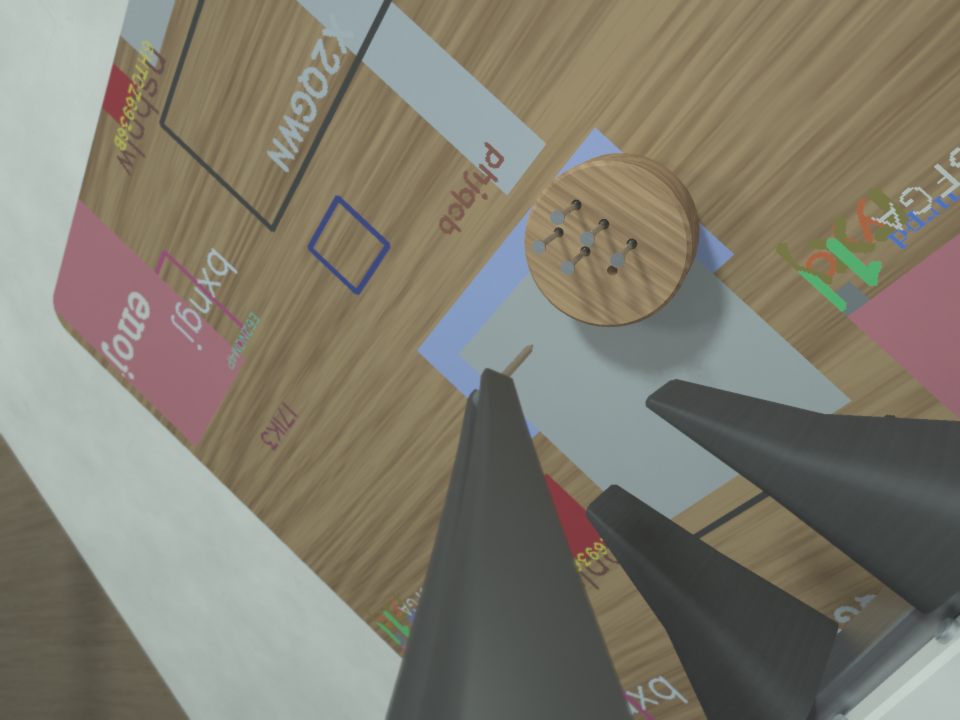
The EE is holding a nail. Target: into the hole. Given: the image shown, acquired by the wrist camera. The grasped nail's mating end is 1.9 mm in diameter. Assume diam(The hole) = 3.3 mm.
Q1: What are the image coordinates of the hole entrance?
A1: (612, 270)
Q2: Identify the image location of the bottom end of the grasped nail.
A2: (532, 345)
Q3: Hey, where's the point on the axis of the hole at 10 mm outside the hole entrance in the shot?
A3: (604, 279)
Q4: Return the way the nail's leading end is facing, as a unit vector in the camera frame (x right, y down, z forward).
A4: [0.40, -0.38, 0.83]
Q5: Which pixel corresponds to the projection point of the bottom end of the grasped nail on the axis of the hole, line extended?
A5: (540, 353)
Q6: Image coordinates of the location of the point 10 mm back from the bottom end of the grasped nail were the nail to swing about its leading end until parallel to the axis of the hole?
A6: (516, 362)
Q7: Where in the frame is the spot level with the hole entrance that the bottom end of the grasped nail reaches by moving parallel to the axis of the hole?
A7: (606, 264)
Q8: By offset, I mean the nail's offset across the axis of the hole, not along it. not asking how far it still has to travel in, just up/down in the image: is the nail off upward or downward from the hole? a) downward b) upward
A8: b
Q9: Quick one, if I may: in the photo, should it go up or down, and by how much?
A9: Down, 1.7 mm
